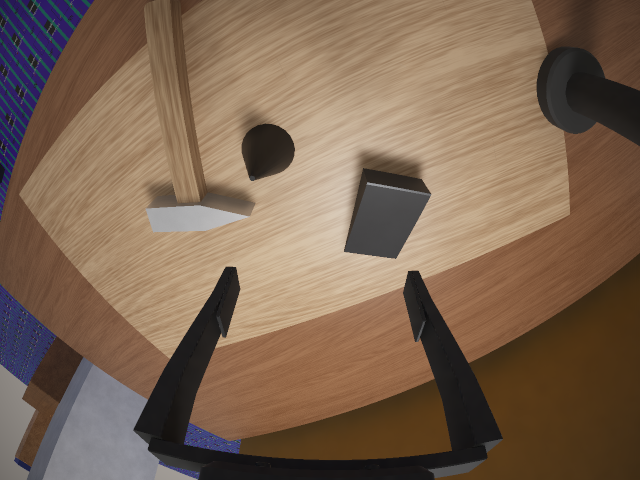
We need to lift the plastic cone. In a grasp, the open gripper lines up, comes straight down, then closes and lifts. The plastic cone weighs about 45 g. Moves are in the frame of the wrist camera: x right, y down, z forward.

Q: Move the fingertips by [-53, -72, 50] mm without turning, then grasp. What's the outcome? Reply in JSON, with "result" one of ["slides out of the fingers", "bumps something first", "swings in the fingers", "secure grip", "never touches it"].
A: {"result": "secure grip"}

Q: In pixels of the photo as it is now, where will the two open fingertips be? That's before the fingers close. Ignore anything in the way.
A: [191, 175] and [315, 174]
